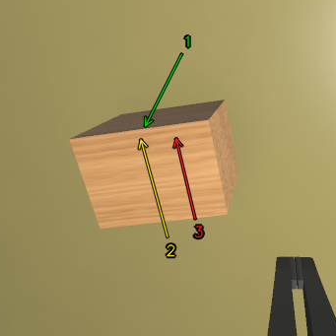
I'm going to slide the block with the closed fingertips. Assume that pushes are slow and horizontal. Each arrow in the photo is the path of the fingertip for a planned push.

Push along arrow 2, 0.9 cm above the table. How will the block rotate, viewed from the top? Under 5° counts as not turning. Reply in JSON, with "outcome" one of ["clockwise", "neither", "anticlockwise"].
{"outcome": "clockwise"}
